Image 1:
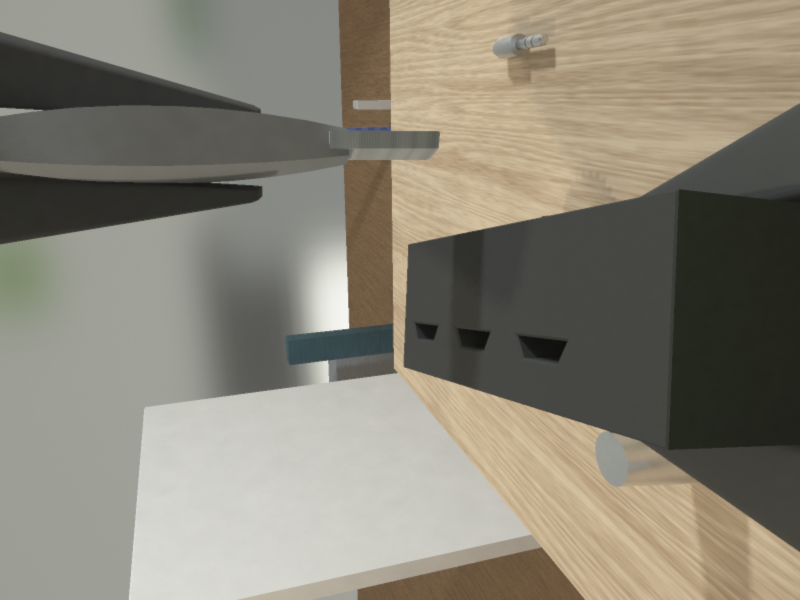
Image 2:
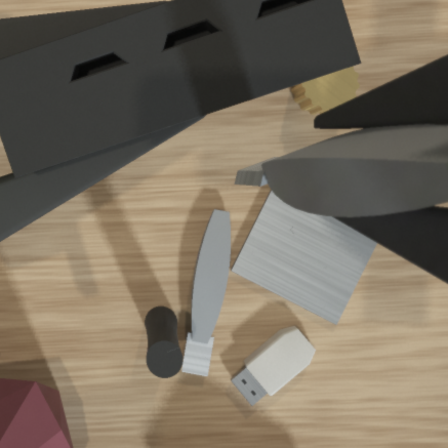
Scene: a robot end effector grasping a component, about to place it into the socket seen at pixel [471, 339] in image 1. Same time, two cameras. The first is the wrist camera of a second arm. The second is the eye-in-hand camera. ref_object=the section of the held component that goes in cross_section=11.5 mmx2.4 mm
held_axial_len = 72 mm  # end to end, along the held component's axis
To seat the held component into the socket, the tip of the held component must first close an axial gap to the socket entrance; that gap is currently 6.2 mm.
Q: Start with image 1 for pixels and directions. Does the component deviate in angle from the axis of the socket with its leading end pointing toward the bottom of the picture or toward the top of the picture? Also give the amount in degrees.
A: Up, 5°
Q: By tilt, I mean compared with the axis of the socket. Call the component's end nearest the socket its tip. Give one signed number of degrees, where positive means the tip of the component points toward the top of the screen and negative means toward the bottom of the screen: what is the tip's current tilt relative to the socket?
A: 5
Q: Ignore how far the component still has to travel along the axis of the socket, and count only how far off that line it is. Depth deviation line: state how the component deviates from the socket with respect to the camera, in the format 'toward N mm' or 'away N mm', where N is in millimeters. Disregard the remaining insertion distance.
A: away 7.1 mm
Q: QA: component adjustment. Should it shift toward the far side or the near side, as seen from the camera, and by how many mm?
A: Near side, 7.1 mm
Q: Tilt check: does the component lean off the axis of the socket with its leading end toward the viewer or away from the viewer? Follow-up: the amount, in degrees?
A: Toward, 10°
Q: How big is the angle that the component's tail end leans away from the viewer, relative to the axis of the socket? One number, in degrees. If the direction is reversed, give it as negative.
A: 10
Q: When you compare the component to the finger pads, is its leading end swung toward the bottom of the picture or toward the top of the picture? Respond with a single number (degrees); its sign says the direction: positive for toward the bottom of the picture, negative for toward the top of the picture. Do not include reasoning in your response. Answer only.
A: -2
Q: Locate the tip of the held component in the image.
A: (433, 147)
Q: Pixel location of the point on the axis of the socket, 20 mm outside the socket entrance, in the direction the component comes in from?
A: (350, 336)
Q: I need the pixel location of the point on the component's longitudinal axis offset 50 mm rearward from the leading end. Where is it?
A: (110, 147)
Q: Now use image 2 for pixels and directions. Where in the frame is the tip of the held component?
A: (256, 169)
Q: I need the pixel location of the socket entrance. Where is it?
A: (189, 33)
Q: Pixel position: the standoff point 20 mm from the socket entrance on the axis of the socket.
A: (197, 26)
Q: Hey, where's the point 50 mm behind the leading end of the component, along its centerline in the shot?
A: (375, 169)
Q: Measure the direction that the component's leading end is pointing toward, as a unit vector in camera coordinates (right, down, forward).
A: [-0.12, 0.04, 0.99]
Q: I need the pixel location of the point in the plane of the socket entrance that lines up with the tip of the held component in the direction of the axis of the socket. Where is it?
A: (251, 165)
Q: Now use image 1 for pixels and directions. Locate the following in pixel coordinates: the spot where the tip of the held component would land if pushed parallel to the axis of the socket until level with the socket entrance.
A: (468, 151)
